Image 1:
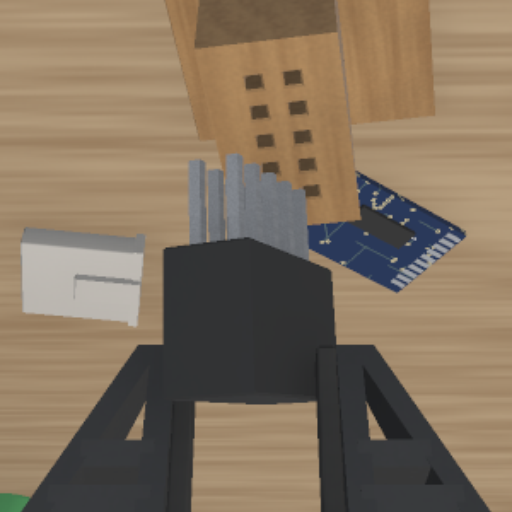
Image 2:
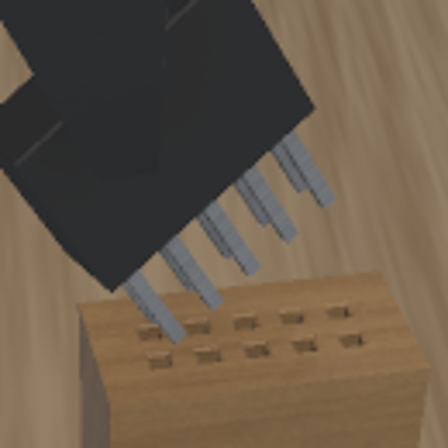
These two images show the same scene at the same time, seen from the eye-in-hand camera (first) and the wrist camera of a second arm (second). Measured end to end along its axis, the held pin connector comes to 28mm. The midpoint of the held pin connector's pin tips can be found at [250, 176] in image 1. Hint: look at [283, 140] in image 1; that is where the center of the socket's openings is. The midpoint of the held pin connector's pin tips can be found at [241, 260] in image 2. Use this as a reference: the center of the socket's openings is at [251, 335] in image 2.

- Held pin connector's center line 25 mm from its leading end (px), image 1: [257, 378]
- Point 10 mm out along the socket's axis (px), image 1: [284, 192]
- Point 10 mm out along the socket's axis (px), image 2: [256, 250]
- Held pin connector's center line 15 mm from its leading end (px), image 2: [166, 152]
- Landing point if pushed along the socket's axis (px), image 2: [238, 311]
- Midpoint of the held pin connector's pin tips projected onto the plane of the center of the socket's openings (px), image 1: [251, 145]

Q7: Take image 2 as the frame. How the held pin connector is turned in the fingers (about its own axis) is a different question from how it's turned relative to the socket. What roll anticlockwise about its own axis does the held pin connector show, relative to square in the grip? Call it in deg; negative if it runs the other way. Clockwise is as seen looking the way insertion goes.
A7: 25

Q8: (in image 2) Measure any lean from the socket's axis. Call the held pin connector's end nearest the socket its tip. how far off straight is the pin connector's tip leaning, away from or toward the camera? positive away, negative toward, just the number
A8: +7°

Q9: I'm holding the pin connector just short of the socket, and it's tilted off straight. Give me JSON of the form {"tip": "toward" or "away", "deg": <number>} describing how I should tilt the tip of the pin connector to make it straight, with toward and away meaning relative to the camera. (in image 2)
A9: {"tip": "toward", "deg": 7}

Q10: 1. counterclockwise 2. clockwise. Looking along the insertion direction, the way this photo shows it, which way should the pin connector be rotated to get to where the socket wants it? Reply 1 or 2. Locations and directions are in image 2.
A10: 2

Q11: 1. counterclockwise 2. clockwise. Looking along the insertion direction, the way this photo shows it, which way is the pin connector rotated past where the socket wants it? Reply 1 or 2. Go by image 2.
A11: 1

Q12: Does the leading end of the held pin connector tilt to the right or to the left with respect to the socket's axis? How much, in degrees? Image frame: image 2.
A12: Right, 31°

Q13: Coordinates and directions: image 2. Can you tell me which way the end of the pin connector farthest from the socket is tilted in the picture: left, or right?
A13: Left

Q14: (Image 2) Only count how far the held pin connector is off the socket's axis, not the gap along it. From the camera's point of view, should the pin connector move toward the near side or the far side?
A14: Toward the near side.

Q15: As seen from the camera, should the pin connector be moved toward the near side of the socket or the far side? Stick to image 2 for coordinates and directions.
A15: near
